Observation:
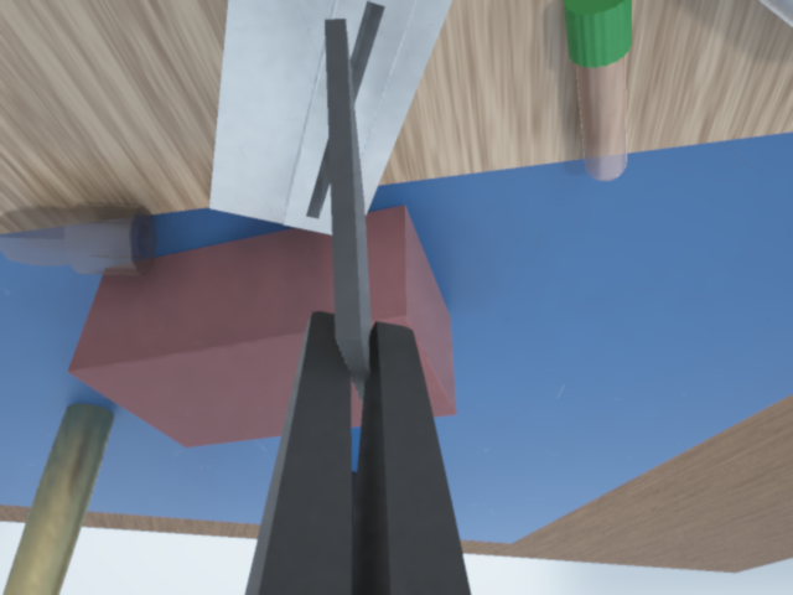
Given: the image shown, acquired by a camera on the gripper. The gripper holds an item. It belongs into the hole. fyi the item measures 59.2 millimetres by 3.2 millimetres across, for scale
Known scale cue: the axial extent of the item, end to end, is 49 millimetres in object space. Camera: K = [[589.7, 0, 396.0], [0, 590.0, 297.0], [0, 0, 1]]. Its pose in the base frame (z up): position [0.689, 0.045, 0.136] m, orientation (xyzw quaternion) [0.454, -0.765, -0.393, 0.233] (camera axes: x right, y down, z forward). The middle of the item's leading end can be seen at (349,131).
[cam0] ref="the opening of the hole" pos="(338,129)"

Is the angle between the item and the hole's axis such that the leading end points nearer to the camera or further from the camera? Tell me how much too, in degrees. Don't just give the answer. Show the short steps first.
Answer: If it were straight, the item would be seen about 39° from end-on
It's seen about 57° from end-on
Its tail end leans 57 - 39 = 18° further from the camera, so its leading end points nearer to the camera
Answer: 18 degrees nearer

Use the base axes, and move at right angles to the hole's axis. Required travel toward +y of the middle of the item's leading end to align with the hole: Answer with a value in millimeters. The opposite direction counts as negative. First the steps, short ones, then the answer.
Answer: Move to the right ≈ -2.2 mm, along [-0.60, -0.80, 0.00]
Move further from the camera ≈ 10.4 mm, along [-0.80, 0.60, 0.00]
y: -2.2 × -0.8 + 10.4 × 0.6 = 8.0 mm
Answer: 8.0

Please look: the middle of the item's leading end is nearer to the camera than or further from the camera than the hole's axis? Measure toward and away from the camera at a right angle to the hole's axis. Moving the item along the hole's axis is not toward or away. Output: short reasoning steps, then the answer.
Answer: Leading end at (349,131), hole at (338,129)
Gap along the axis ≈ 13.3 mm
Pushed straight in, it lands at (352,90)
Its miss has a component of 40.5 px nearer to the camera
Scale that way ≈ 3.88 px/mm
Offset = 40.5 / 3.88 = 10.4 mm
Answer: nearer

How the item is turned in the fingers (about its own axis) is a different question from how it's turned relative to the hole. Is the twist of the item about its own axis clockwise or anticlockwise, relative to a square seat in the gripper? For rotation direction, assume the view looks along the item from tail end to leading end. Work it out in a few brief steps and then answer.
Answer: Across its leading end, its midline runs from (341,132) to (357,131)
Square in the fingers, that would run from (341,130) to (357,132)
So it's rolled about 17° anticlockwise
Answer: anticlockwise

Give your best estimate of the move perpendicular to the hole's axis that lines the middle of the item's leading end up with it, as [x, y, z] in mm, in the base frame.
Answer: [-7.1, 8.0, 0.0]

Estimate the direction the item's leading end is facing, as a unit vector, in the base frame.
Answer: [0.30, -0.09, -0.95]

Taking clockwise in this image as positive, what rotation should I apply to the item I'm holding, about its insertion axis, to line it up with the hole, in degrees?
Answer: +18°

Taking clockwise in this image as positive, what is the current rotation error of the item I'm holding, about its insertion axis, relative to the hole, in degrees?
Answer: -18°

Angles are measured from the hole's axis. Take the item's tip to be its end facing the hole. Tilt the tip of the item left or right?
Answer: Right

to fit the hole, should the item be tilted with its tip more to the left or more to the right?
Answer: right

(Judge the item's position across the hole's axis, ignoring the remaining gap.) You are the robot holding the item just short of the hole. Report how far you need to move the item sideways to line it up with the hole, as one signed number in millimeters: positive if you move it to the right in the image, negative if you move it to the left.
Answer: -2.2 mm

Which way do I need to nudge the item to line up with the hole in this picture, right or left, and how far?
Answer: Left, 2.2 mm
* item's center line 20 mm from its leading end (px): (353,225)
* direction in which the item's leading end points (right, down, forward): [-0.06, -0.95, 0.30]
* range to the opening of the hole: 13.7 cm
